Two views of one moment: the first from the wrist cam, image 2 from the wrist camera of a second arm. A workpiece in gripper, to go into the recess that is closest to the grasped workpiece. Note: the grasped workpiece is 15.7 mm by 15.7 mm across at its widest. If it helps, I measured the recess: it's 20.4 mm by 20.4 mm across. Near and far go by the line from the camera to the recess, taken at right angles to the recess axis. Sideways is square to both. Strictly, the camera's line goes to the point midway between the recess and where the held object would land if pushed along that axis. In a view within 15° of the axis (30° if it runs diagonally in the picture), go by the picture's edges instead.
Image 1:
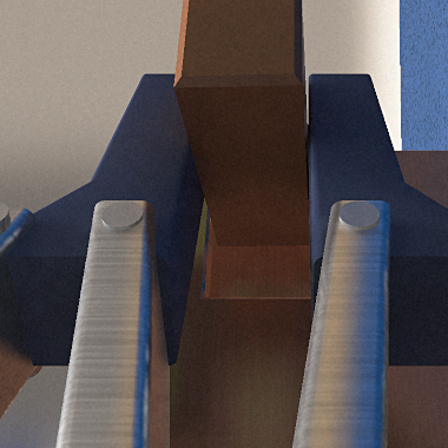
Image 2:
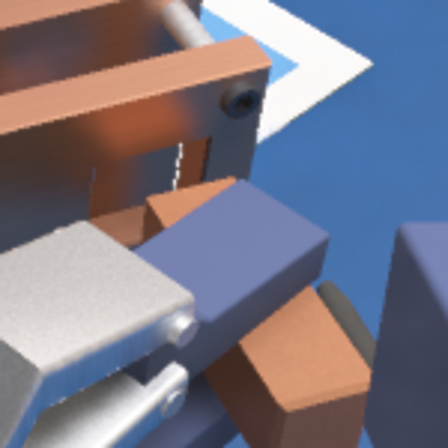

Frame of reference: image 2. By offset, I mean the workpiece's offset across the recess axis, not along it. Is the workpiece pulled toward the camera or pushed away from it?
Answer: pushed
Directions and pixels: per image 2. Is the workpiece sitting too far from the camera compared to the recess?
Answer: Yes
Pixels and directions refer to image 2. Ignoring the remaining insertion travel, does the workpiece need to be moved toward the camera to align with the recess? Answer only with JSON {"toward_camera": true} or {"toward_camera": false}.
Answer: {"toward_camera": true}
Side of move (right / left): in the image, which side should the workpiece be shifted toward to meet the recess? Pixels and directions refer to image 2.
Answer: Left
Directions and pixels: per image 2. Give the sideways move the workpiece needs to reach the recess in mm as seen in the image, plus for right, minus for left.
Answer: -3 mm
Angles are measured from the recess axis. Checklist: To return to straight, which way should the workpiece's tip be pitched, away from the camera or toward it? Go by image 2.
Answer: The tip should be pitched 2.8° toward the camera.
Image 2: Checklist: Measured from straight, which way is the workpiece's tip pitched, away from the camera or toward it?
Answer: The tip is pitched 2.8° away from the camera.
